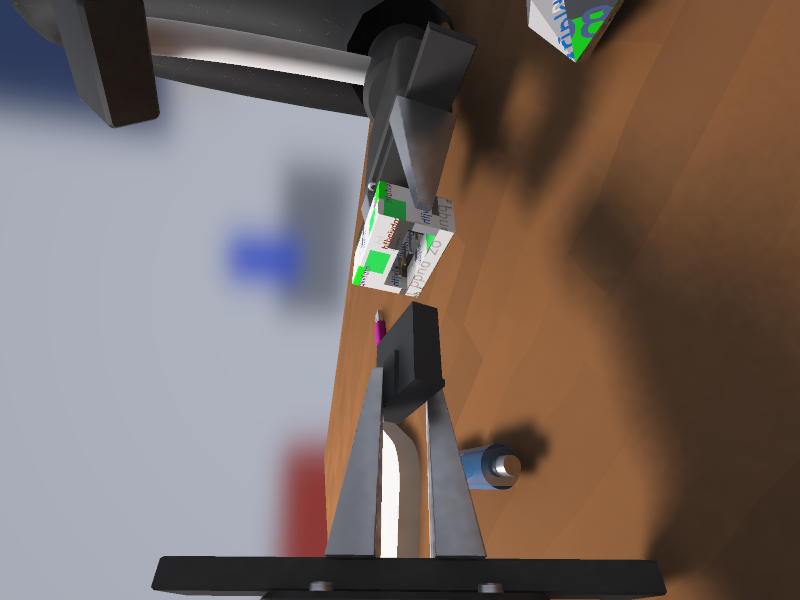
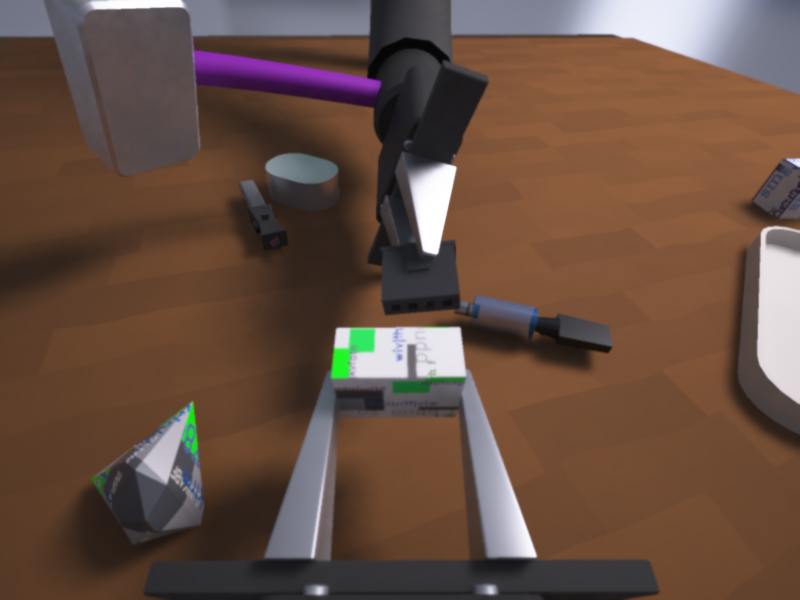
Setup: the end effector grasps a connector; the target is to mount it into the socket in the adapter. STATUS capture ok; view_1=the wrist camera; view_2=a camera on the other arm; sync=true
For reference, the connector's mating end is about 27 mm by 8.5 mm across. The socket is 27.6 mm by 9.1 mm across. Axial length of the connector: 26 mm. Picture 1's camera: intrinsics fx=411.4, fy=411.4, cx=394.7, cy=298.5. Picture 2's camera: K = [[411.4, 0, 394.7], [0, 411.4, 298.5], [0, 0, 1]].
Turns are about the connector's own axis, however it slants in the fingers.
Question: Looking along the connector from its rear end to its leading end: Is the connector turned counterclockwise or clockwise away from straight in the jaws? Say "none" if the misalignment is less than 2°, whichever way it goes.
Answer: clockwise

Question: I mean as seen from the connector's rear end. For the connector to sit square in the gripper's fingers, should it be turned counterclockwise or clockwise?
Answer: counterclockwise

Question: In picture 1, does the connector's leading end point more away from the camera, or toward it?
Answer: away
